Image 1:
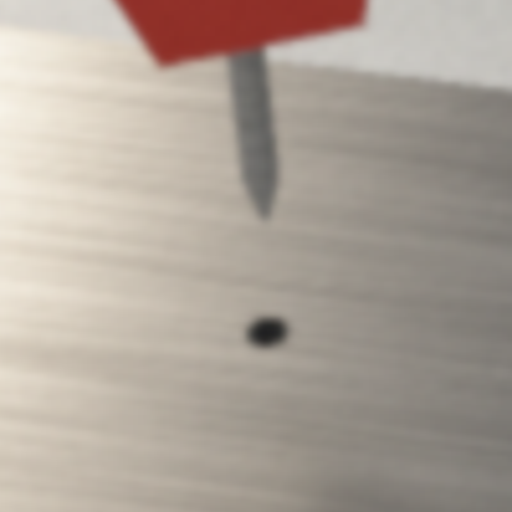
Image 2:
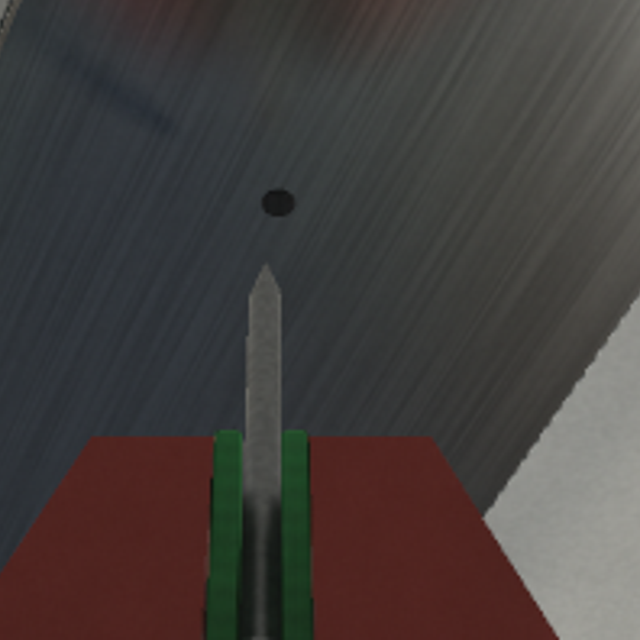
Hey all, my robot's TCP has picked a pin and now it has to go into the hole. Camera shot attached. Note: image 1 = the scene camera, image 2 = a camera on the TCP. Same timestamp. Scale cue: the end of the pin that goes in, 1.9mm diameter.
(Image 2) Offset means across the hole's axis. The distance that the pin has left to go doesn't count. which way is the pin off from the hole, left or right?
left
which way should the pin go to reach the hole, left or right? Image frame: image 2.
right
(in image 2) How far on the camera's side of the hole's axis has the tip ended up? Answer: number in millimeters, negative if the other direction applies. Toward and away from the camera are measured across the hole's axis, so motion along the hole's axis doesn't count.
0.6
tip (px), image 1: (265, 221)
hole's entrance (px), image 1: (267, 332)
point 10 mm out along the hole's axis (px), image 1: (249, 180)
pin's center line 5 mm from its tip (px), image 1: (256, 144)
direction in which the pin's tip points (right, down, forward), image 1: [-0.01, 0.82, 0.58]
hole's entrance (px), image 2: (278, 203)
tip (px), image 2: (266, 265)
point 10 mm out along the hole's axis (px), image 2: (278, 313)
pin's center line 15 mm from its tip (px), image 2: (262, 469)
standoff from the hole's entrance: 6.6 mm
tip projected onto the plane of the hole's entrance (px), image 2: (267, 196)
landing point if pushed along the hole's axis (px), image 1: (277, 320)
